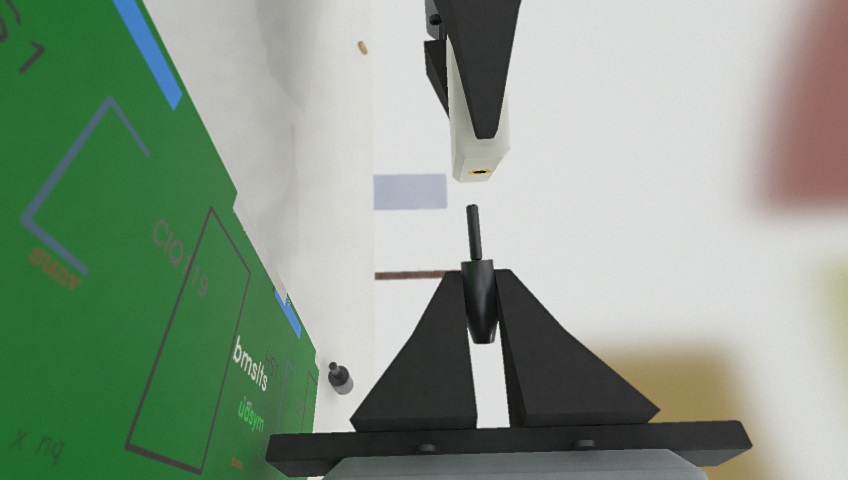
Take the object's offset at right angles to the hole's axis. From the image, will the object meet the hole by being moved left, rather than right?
No
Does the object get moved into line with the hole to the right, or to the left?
right
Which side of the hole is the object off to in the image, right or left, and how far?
Left, 3 mm
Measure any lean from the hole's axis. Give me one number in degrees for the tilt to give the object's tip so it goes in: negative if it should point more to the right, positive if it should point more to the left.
-2.0°
